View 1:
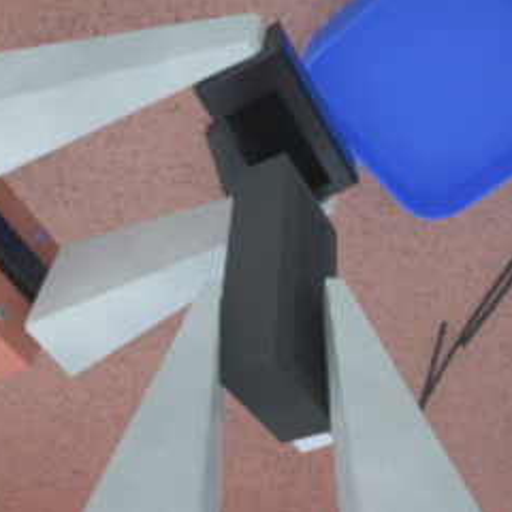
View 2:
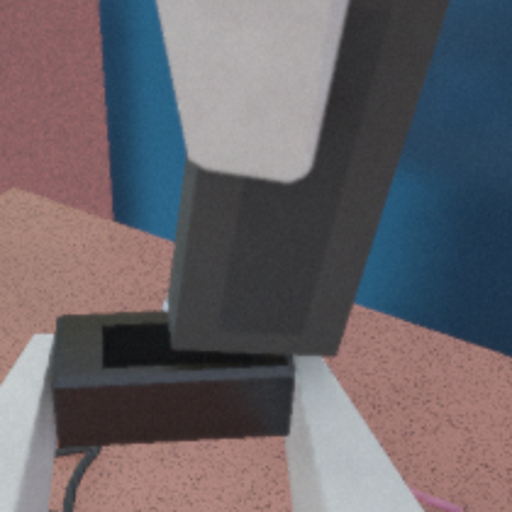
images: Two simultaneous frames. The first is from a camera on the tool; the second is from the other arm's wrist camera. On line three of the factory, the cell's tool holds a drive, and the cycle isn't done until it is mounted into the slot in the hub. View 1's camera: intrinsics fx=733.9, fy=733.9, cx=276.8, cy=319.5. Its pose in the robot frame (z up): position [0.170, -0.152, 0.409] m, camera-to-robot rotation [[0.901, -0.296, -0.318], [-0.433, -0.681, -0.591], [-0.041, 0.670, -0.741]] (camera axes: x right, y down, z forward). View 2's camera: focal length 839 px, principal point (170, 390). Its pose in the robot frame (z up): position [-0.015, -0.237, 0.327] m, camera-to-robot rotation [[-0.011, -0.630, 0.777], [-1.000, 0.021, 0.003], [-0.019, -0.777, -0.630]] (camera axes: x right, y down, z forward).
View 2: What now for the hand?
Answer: Swing the drive's tail end 7° left and 7° to the far side, pivoting on its tip. Shift the drive 13 mm left and 3 mm to the far side. Then guide it straight in.
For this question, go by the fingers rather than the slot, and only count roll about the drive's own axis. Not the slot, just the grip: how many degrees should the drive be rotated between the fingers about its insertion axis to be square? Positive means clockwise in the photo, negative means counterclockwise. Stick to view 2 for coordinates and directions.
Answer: 28°
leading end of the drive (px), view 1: (288, 202)
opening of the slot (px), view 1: (279, 150)
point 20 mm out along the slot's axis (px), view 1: (281, 188)
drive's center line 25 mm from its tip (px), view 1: (284, 267)
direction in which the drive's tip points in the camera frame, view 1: [0.04, -0.77, 0.64]
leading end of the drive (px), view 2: (249, 328)
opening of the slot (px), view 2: (182, 342)
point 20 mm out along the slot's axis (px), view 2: (181, 251)
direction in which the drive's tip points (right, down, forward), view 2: [-0.11, 0.73, 0.67]
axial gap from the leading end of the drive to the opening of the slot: 5 mm
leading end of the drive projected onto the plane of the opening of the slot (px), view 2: (248, 351)
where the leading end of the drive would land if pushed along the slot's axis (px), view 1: (287, 192)
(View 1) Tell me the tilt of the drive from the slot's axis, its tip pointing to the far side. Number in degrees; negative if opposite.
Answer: -9
